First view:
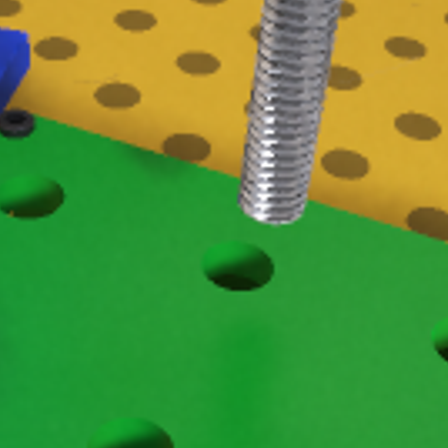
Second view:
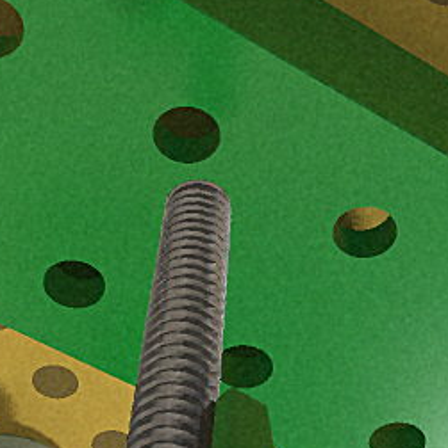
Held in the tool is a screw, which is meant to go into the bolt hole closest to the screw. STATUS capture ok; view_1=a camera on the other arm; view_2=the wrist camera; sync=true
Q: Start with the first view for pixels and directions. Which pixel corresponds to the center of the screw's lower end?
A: (271, 204)
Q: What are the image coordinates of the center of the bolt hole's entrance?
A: (237, 265)
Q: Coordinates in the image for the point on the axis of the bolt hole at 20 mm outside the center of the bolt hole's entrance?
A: (251, 162)
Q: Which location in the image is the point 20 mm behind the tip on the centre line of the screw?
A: (288, 89)
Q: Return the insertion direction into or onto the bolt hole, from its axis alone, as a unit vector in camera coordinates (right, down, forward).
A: [-0.08, 0.78, 0.62]
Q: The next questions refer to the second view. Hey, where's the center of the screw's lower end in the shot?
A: (198, 203)
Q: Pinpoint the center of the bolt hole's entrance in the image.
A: (186, 135)
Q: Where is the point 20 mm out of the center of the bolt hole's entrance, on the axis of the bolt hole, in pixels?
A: (174, 215)
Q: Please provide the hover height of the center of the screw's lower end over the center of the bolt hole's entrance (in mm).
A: 14.1 mm
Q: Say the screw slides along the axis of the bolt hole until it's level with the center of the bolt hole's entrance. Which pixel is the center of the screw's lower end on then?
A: (205, 148)
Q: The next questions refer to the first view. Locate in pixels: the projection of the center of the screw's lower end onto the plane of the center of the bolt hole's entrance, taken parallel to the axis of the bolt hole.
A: (260, 275)
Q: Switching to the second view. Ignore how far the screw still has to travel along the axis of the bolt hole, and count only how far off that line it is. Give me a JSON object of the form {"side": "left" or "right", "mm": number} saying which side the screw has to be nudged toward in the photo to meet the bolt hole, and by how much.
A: {"side": "left", "mm": 3.3}
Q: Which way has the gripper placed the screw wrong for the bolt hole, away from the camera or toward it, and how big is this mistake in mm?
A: Away from the camera, 2.1 mm.
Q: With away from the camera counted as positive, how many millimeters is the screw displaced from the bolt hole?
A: 2.1 mm
